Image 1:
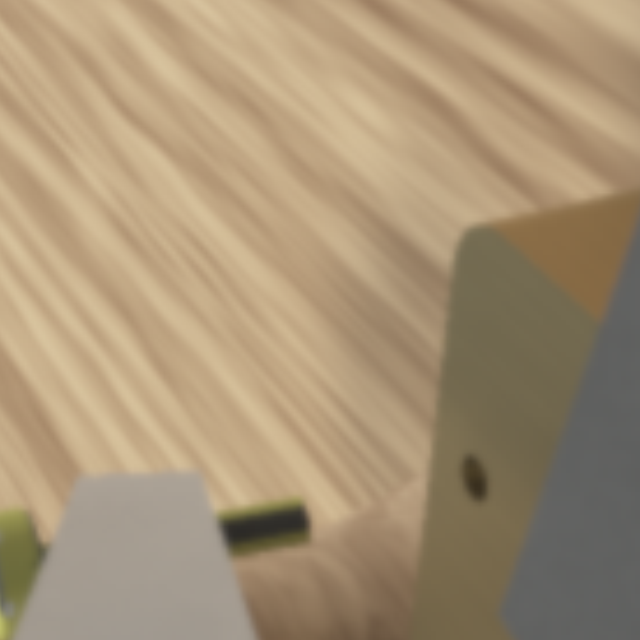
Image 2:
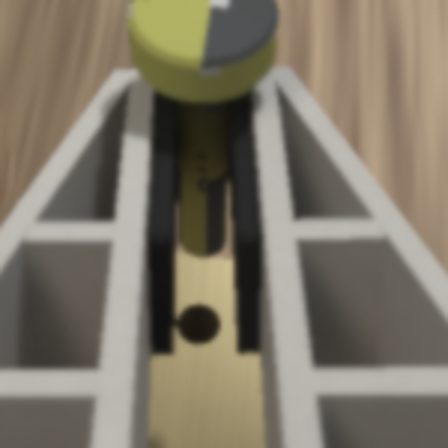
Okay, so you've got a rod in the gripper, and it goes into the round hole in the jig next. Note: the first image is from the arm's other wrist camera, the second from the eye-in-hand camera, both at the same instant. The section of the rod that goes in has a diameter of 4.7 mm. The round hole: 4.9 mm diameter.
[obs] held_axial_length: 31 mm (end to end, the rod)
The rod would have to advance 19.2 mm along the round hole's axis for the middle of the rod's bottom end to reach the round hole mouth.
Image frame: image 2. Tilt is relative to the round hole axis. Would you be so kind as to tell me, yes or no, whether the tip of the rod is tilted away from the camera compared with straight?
No
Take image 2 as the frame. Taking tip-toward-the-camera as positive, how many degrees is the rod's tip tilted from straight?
6 degrees
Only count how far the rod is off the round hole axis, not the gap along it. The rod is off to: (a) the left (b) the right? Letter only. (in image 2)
b
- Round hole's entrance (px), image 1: [474, 479]
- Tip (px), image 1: [302, 520]
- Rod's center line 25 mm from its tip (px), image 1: [51, 567]
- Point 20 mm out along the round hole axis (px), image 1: [294, 527]
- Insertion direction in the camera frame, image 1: [0.92, -0.22, 0.31]
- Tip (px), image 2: [202, 238]
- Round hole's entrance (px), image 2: [198, 324]
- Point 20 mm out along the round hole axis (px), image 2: [196, 233]
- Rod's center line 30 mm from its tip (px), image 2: [203, 19]
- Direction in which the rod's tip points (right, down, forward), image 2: [0.01, 0.71, 0.71]
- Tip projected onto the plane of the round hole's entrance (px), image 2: [204, 324]
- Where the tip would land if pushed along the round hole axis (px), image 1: [475, 474]
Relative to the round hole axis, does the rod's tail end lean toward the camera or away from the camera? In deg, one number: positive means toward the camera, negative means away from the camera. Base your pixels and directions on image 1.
-5
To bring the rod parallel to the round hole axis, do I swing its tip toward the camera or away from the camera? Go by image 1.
Away
